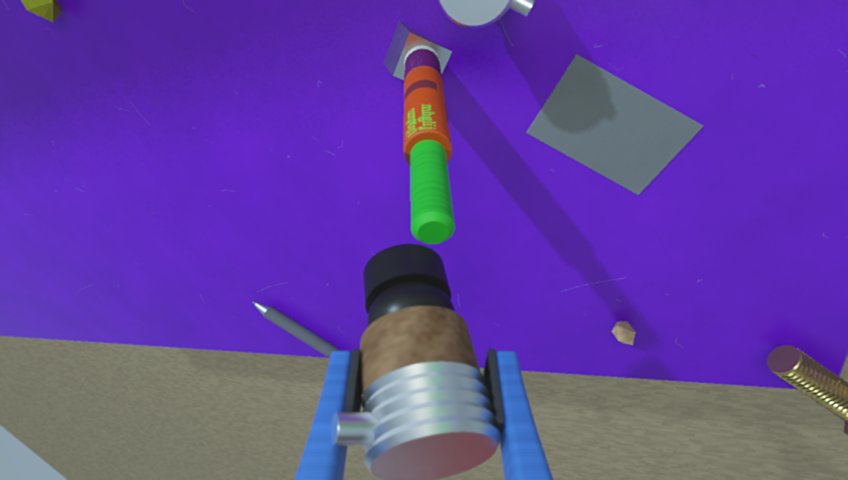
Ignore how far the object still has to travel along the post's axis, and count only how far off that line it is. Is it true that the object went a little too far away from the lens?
Yes
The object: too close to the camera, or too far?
Too far
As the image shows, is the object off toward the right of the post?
No
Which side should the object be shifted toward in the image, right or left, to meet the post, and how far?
Right, 9.5 mm
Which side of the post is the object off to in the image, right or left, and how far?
Left, 9.5 mm
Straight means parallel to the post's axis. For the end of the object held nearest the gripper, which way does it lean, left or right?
right
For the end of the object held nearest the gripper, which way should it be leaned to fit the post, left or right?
left
